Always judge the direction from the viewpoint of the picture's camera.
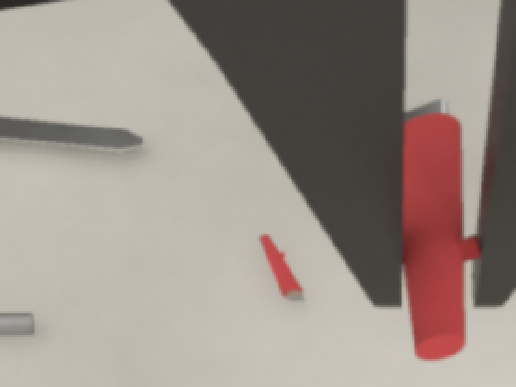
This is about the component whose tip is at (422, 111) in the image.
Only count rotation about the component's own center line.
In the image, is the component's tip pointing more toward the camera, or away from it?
Away
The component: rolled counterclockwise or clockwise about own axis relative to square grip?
Counterclockwise
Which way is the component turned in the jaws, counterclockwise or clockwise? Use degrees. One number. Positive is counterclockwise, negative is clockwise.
21
